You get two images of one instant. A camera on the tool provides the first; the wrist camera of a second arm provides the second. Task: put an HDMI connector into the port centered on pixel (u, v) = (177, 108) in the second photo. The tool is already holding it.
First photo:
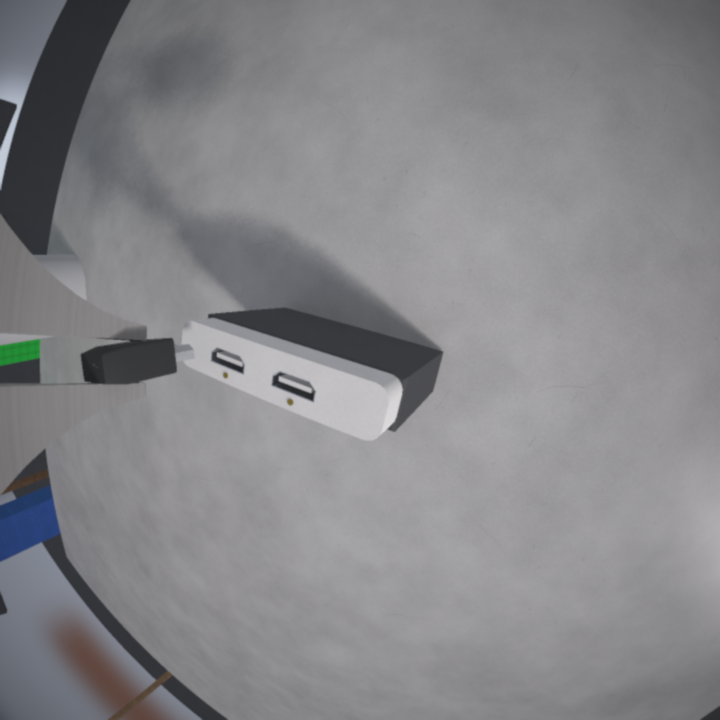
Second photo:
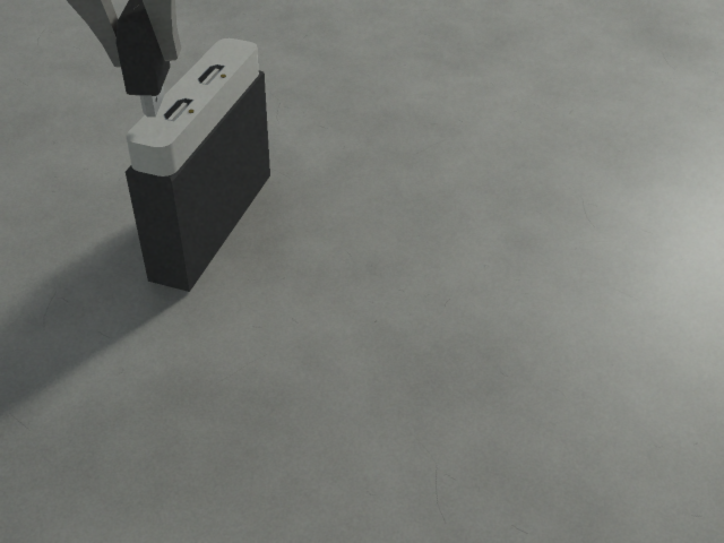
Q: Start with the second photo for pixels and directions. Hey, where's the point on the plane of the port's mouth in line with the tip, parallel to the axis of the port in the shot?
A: x=157, y=128
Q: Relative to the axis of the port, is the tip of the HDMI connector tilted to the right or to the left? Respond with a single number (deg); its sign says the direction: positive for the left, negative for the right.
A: -1
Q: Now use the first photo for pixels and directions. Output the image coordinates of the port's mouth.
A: x=227, y=359
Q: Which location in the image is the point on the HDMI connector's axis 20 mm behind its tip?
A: x=129, y=360
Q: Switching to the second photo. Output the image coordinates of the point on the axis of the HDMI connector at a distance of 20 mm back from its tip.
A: x=143, y=49
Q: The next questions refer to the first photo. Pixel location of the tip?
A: x=180, y=351
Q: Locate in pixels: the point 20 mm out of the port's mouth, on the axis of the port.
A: x=179, y=371
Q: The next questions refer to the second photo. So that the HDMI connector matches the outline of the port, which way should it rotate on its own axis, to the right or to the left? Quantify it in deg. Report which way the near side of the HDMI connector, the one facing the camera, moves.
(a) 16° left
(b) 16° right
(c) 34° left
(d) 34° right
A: a
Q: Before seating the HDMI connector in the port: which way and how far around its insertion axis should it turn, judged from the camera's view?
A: clockwise 16°
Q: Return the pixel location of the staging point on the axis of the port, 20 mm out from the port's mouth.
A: x=169, y=55
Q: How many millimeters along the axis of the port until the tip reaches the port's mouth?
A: 8.6 mm
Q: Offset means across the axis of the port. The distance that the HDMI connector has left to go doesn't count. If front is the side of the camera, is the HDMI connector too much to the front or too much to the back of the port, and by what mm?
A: Too much to the front, 10.8 mm.
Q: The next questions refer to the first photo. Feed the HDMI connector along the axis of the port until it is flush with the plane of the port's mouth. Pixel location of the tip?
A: x=200, y=347
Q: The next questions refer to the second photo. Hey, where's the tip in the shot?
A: x=153, y=105
